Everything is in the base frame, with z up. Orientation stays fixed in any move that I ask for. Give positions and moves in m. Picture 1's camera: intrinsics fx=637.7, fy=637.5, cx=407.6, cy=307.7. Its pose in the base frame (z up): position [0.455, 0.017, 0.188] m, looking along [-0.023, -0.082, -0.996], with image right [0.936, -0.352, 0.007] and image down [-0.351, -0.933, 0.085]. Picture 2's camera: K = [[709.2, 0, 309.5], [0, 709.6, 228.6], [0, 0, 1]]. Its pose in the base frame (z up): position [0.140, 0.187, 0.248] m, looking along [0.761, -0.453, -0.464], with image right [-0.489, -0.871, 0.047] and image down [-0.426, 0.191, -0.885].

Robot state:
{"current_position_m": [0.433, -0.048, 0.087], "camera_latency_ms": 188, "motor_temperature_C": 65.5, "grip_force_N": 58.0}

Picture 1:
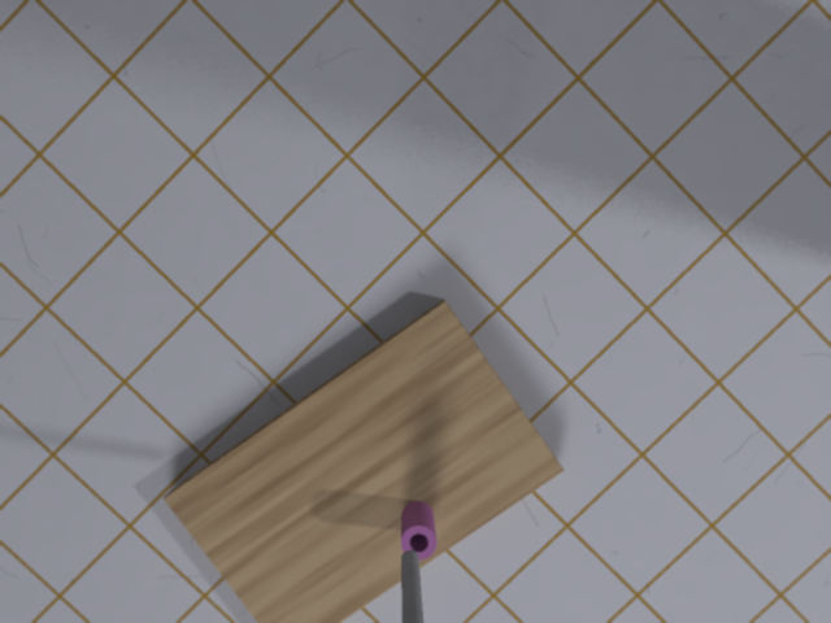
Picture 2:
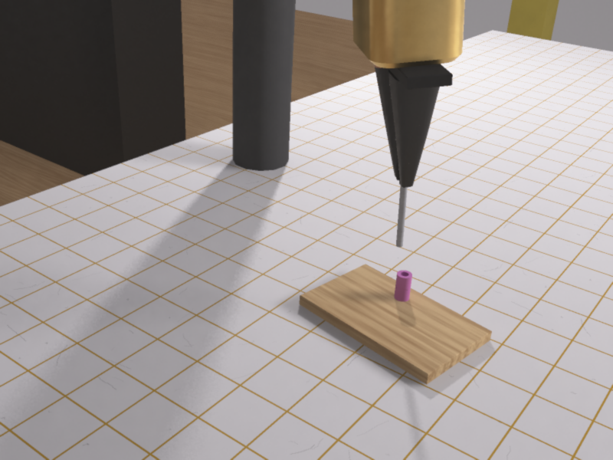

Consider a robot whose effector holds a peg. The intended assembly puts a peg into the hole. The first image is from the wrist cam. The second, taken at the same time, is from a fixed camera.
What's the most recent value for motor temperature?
65.5 C
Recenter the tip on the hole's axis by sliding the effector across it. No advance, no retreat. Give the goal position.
[0.433, -0.055, 0.087]
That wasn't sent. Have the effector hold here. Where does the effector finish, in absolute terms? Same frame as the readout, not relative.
[0.433, -0.048, 0.087]
